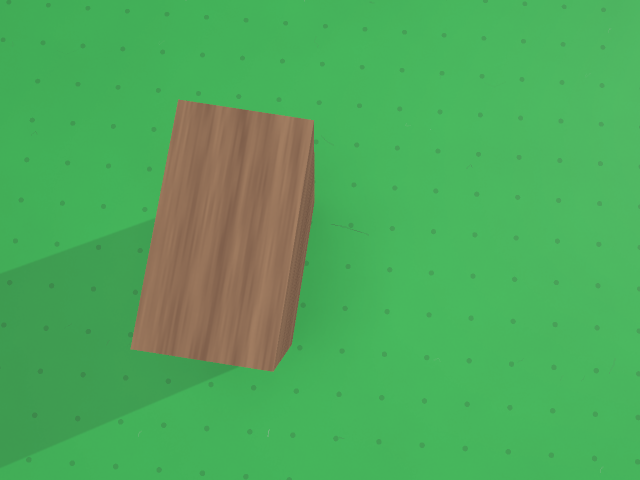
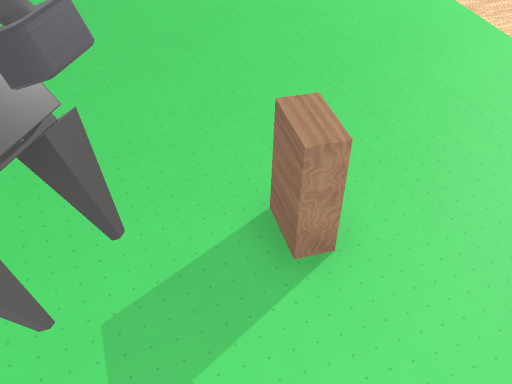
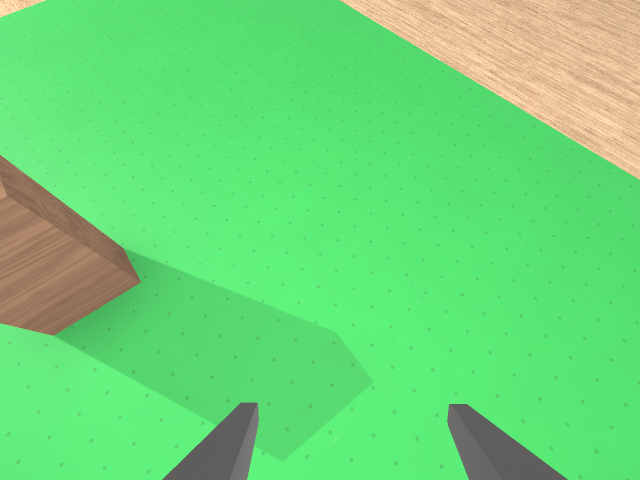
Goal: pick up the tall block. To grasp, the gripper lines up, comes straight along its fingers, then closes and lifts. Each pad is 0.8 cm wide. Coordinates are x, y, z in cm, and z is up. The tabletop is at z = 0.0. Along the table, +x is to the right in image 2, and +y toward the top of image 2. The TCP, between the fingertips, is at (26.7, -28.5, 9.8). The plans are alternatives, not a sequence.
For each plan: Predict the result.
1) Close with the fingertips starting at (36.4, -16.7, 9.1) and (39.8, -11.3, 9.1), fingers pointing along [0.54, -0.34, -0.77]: A finger hits the tall block on the way in.
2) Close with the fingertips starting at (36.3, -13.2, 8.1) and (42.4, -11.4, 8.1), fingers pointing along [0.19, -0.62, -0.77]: It's held firmly, and lifts cleanly.
